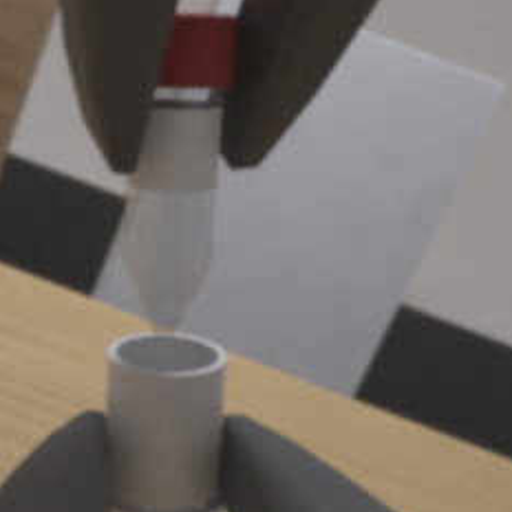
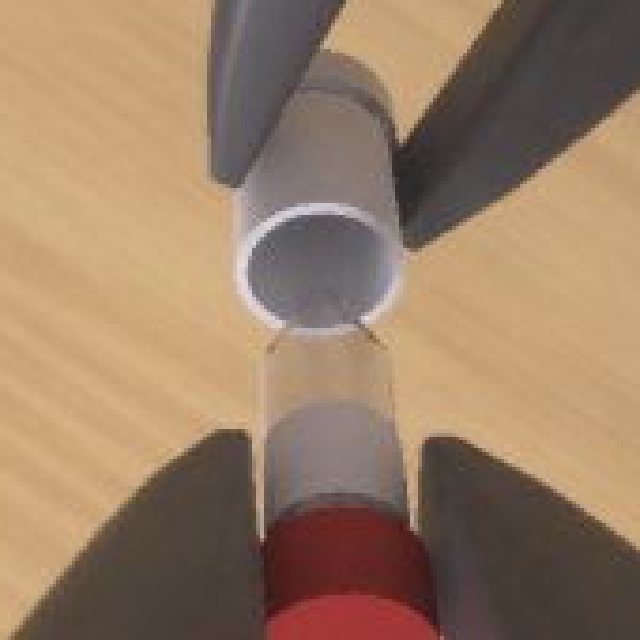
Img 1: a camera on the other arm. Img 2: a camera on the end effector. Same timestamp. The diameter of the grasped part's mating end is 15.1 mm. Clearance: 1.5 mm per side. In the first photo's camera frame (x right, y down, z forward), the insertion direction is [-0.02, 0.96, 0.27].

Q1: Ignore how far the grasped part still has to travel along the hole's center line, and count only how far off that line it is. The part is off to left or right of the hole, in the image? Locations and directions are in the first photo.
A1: Left
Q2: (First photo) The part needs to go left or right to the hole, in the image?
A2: Right
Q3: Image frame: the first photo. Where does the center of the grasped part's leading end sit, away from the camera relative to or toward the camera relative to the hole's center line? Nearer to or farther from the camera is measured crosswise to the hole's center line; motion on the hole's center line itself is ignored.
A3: Away
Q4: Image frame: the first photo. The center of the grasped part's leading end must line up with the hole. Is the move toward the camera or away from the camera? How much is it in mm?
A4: Toward, 2 mm
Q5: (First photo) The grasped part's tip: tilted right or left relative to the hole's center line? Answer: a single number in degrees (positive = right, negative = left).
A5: -0.4
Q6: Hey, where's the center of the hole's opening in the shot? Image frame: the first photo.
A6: (166,353)
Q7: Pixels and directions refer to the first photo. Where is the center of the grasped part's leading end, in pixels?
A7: (163,334)
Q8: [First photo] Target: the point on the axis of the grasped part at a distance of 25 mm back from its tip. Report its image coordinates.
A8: (170,196)
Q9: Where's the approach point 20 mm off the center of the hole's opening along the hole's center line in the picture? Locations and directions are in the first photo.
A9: (172,243)
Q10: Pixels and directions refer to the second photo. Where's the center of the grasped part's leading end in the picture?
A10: (320,297)
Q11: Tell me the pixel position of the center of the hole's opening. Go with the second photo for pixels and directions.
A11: (320,271)
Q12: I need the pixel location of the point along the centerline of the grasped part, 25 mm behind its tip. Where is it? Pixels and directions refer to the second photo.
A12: (331,439)
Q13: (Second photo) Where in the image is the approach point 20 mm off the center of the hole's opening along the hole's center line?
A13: (329,380)
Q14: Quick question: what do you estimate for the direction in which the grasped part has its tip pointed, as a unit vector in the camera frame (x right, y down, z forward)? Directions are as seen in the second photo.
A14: [0.02, -0.58, 0.81]
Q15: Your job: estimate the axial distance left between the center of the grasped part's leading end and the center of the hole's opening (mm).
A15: 3 mm
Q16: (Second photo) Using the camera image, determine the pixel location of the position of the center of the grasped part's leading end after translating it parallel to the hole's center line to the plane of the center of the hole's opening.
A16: (319,283)
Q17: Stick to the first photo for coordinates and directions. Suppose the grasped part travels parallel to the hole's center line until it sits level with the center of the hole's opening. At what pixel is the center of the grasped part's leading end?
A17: (162,349)
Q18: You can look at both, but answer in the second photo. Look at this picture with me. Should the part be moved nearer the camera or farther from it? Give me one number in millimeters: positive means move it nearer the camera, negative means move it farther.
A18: +2 mm
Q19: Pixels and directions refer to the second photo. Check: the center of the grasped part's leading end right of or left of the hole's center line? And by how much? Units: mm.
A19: 0 mm
